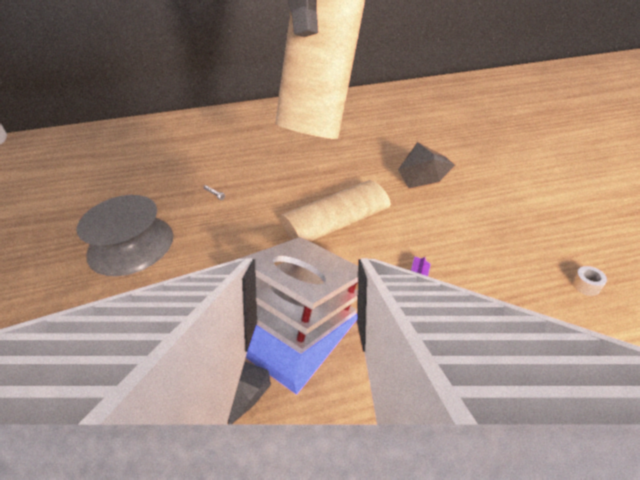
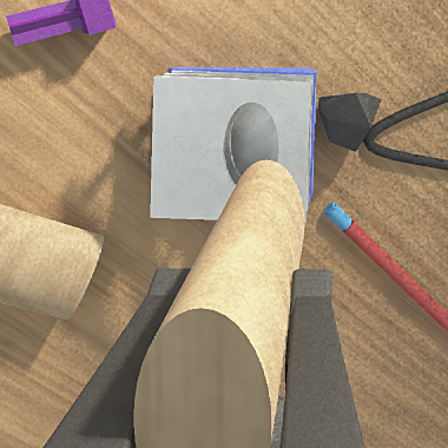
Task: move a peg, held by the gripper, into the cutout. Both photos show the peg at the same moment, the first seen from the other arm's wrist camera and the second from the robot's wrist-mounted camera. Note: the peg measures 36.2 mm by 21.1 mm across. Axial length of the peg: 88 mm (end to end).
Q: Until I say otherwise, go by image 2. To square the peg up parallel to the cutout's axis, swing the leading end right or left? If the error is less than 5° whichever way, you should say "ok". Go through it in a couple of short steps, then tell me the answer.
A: Leading end at (266, 223)
50 mm back along its center line: (239, 307)
If it were straight, that would be at (242, 295)
The difference has a component of 2.5 px left
At about 4.84 px/mm, that's 2.5 / 4.84 = 0.5 mm
Its back end leans asin(0.5 / 50) = 1° that way, so its leading end points right
Final answer: ok
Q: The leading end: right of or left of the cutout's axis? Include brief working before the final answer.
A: Leading end at (266, 223), cutout at (250, 148)
Gap along the axis ≈ 82.9 mm
Pushed straight in, it lands at (287, 162)
Its miss has a component of 36.9 px right
Scale that way ≈ 2.51 px/mm
Offset = 36.9 / 2.51 = 14.7 mm
Final answer: right
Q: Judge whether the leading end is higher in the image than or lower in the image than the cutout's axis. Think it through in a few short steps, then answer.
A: Leading end at (266, 223), cutout at (250, 148)
Gap along the axis ≈ 82.9 mm
Pushed straight in, it lands at (287, 162)
Its miss has a component of 13.6 px down in the image
Scale that way ≈ 2.5 px/mm
Offset = 13.6 / 2.5 = 5.4 mm
Final answer: lower
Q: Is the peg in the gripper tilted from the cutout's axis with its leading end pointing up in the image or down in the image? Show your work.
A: Leading end at (266, 223)
50 mm back along its center line: (239, 307)
If it were straight, that would be at (242, 295)
The difference has a component of 12.4 px down in the image
At about 4.78 px/mm, that's 12.4 / 4.78 = 2.6 mm
Its back end leans asin(2.6 / 50) = 3° that way, so its leading end points up in the image
Final answer: up
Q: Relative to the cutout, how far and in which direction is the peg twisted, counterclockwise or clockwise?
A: It's twisted 2° counterclockwise.
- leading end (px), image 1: (305, 130)
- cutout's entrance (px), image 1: (298, 269)
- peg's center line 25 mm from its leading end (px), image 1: (314, 78)
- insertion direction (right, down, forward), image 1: [-0.21, 0.90, 0.37]
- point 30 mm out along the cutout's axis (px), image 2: (240, 164)
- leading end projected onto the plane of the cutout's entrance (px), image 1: (276, 272)
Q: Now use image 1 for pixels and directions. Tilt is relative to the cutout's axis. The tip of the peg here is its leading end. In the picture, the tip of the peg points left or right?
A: right
